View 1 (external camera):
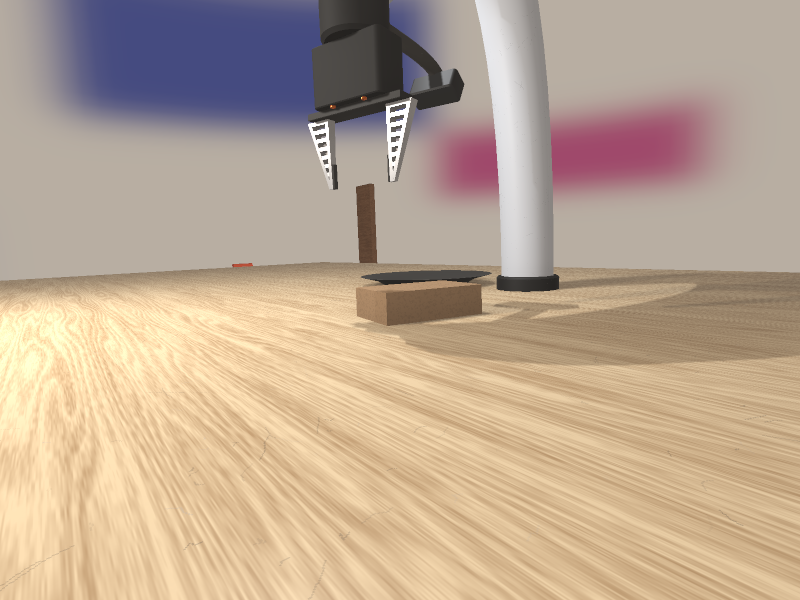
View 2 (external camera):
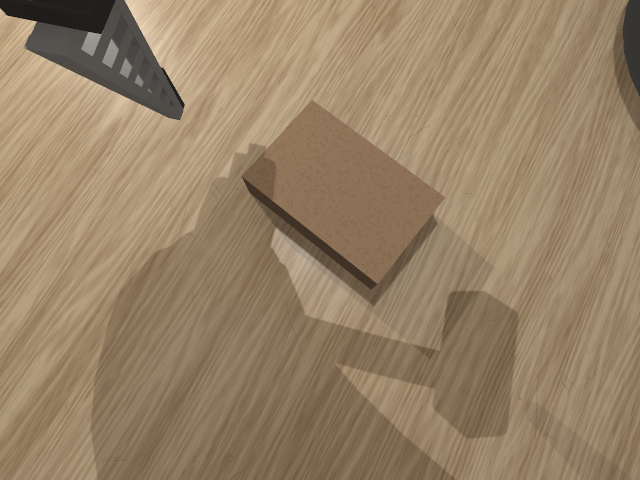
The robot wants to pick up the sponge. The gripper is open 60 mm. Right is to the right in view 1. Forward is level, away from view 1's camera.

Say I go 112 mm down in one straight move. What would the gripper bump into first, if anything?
Nothing
